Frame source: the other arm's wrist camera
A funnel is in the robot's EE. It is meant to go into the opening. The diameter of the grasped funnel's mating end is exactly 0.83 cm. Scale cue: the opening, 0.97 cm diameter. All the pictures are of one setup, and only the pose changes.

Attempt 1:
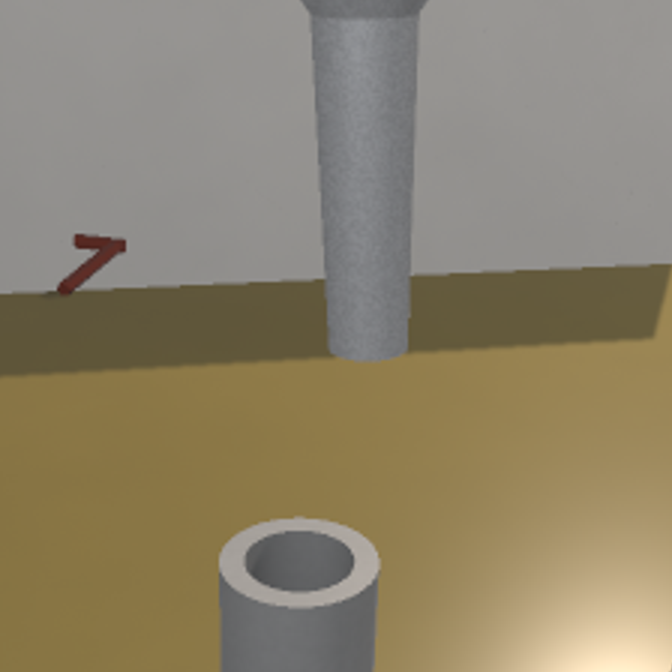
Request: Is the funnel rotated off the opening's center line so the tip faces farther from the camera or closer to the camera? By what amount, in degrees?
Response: 4 deg closer
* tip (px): (368, 347)
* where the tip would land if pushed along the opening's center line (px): (360, 531)
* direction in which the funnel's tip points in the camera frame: [0.01, 0.92, 0.40]

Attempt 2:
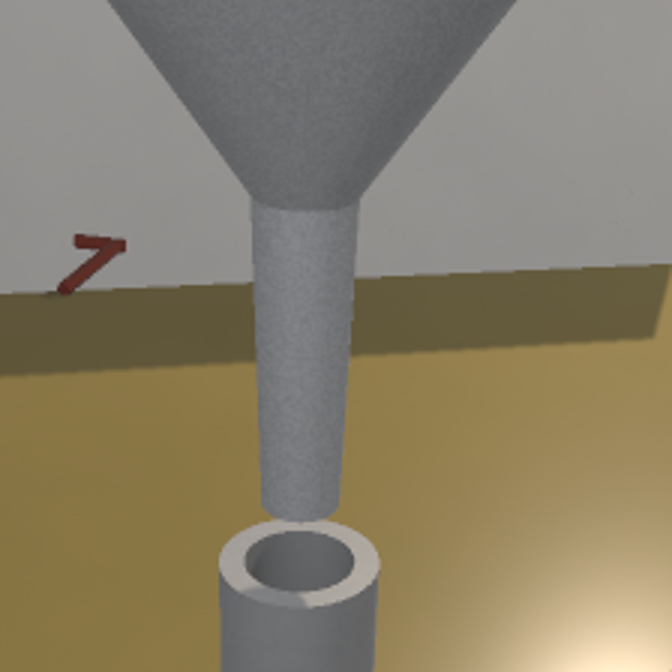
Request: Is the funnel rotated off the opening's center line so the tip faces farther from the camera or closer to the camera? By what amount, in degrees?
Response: 0 deg
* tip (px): (300, 502)
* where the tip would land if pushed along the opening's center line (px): (299, 560)
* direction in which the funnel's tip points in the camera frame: [-0.04, 0.89, 0.46]

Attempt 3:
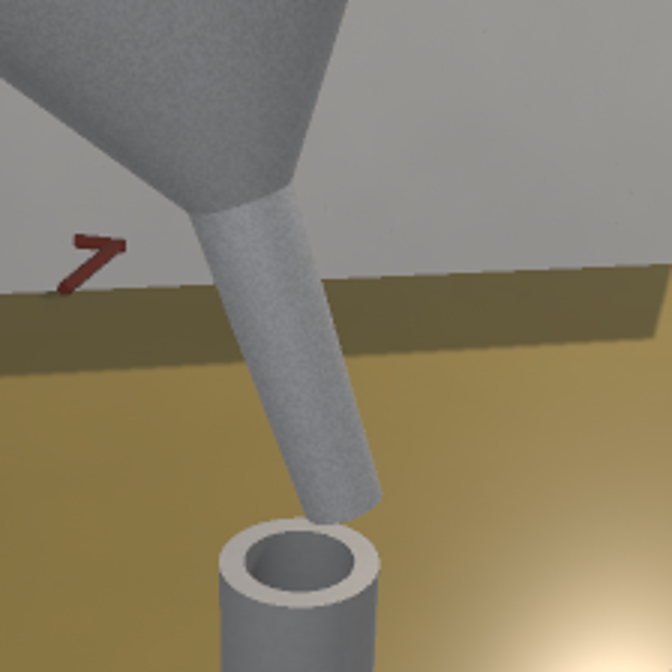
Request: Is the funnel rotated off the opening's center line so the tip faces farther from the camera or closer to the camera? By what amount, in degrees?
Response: 5 deg closer
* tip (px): (343, 504)
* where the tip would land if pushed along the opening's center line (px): (341, 576)
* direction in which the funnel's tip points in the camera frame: [0.28, 0.89, 0.37]

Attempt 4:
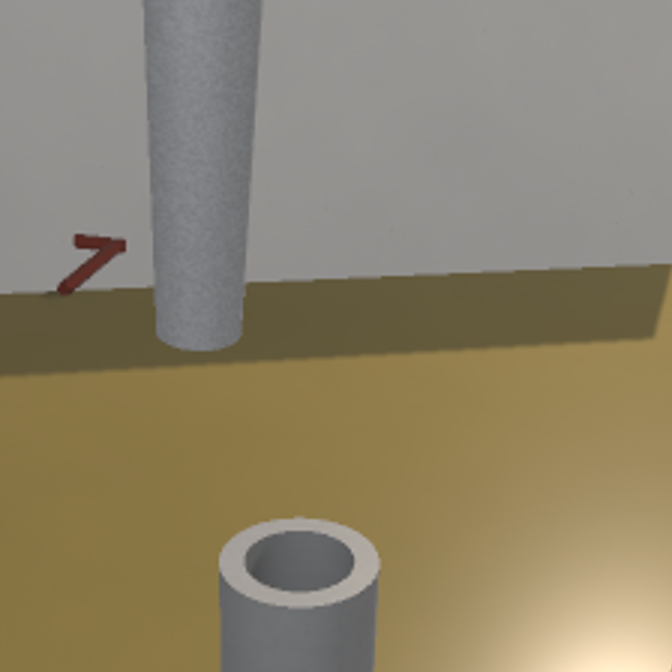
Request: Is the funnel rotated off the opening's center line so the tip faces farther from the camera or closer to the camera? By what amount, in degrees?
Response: 3 deg farther
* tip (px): (198, 331)
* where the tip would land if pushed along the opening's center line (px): (204, 563)
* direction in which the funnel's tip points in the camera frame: [-0.08, 0.86, 0.50]

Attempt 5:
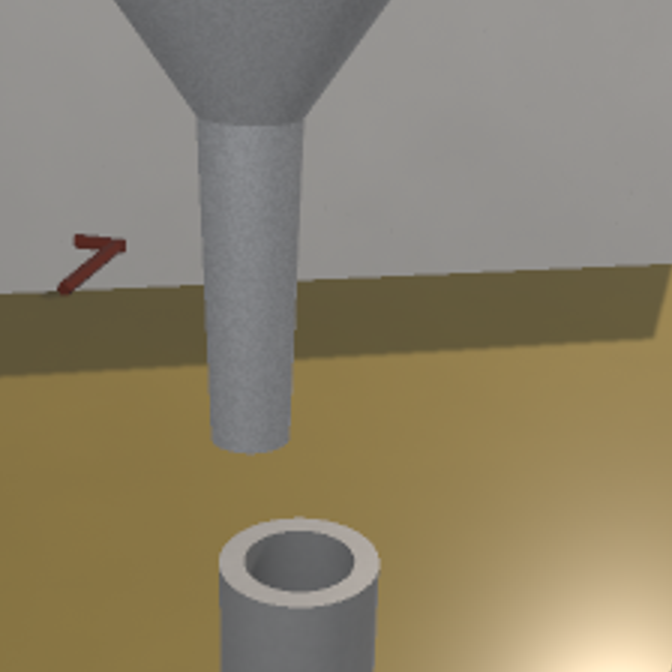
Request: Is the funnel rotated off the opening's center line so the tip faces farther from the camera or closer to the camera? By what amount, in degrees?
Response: 4 deg closer
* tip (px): (250, 437)
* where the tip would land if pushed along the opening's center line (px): (251, 543)
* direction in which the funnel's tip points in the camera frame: [-0.04, 0.92, 0.40]

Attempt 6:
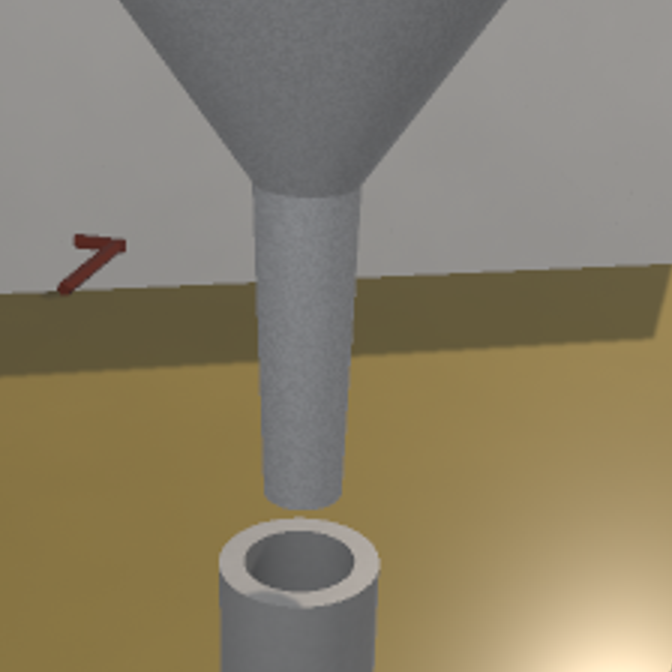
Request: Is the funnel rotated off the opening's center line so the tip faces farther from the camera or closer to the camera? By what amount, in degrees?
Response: 0 deg
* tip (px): (302, 490)
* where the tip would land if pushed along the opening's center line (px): (301, 558)
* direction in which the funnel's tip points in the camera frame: [-0.04, 0.89, 0.46]

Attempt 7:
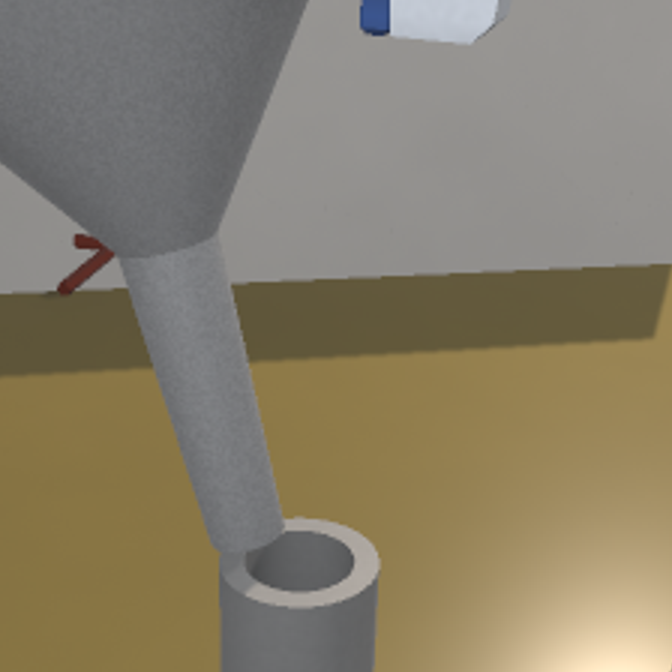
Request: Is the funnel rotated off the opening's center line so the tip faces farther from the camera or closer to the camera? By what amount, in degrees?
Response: 5 deg closer
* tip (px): (247, 533)
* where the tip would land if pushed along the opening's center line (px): (247, 546)
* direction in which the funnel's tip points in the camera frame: [0.20, 0.90, 0.39]

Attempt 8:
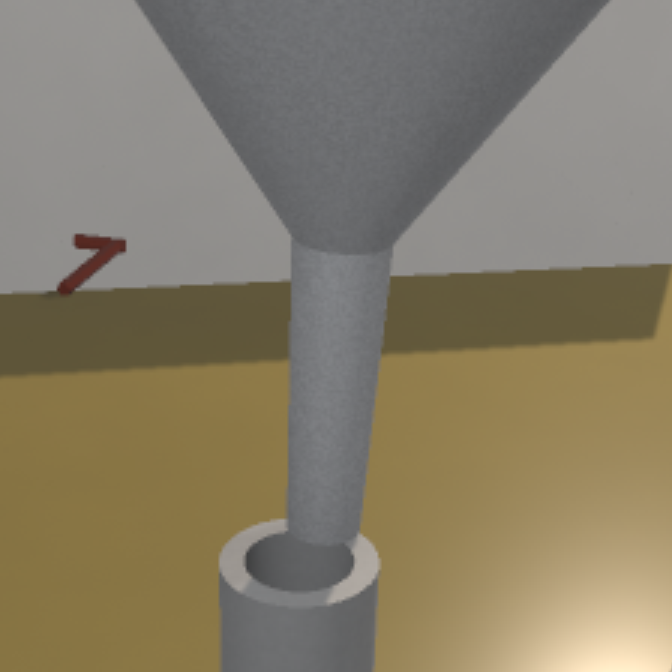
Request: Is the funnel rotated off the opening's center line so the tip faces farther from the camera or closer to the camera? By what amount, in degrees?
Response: 1 deg closer
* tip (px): (323, 525)
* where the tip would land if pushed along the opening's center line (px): (323, 533)
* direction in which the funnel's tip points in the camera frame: [-0.08, 0.90, 0.44]
